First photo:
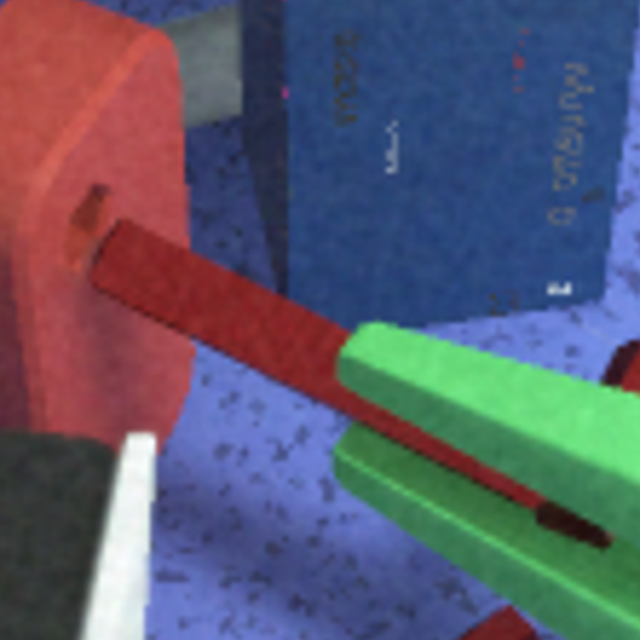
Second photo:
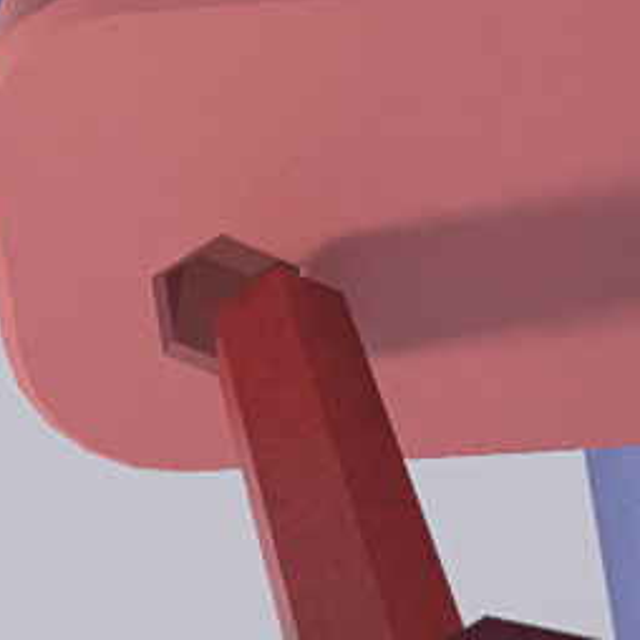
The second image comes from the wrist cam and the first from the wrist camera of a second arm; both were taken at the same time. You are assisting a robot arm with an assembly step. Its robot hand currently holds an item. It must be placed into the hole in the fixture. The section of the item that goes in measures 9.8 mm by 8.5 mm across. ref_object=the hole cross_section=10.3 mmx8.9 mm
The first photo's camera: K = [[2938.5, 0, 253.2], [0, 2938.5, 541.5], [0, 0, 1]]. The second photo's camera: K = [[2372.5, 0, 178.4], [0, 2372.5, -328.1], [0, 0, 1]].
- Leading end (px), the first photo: [104, 251]
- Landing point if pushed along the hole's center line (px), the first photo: [88, 244]
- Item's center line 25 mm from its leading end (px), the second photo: [352, 571]
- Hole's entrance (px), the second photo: [235, 310]
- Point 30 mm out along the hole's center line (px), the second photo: [208, 636]
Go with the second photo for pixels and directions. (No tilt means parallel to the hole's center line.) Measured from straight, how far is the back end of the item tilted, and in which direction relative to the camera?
4.4°, toward the camera
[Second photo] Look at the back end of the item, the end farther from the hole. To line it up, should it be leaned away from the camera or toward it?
Away
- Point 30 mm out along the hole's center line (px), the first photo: [318, 322]
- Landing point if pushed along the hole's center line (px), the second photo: [280, 309]
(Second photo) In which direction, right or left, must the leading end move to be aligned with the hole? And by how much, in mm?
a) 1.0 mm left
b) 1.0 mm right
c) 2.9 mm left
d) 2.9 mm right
c
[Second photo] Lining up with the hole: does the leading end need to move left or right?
Left
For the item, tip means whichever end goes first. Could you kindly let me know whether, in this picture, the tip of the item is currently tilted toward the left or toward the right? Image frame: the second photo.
The tip is tilted toward the left.
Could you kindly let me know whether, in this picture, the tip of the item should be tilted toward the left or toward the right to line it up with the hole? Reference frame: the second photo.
The tip should be tilted toward the right.
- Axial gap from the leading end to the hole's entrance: 2.2 mm
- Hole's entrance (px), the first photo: [87, 227]
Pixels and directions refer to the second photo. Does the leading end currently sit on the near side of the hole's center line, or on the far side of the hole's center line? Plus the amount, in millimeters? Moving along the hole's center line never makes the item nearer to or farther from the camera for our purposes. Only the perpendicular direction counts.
Near side, 0.4 mm
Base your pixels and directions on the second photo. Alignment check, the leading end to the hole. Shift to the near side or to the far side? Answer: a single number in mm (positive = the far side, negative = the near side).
+0.4
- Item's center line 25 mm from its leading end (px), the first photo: [296, 348]
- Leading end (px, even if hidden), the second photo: [279, 328]
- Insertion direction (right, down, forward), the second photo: [0.07, -0.33, 0.94]
